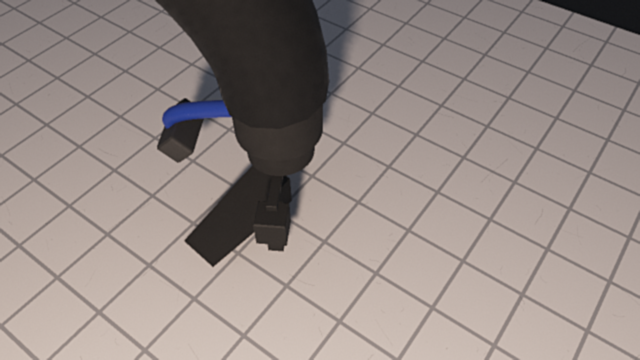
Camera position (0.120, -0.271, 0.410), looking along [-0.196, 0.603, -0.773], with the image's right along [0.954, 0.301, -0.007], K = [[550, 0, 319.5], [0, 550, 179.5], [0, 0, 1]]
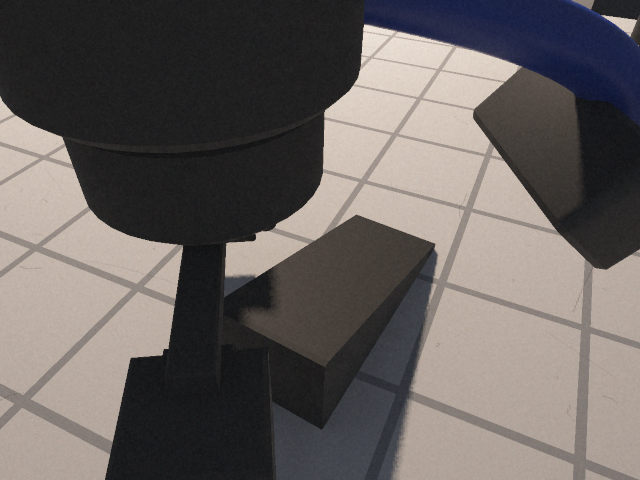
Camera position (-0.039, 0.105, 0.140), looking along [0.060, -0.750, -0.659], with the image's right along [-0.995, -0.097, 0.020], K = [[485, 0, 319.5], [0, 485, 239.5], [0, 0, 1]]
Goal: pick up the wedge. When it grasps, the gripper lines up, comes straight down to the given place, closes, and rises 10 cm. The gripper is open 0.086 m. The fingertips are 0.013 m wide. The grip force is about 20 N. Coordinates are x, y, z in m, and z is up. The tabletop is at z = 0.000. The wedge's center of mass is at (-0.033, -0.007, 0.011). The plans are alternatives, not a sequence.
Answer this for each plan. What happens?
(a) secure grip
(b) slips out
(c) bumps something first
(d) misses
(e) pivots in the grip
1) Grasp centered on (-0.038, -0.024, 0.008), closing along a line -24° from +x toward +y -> a
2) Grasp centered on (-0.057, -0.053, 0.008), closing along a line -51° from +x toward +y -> b
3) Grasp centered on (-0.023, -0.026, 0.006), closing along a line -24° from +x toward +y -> a
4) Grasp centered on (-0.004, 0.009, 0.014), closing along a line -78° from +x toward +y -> b
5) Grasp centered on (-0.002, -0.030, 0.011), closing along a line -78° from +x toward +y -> c
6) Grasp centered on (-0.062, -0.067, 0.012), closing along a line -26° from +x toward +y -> d
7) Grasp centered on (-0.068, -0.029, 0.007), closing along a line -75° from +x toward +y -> b
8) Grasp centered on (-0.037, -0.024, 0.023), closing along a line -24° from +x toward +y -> d
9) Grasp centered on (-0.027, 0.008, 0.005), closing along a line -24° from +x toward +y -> a
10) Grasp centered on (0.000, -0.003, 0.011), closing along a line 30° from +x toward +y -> c
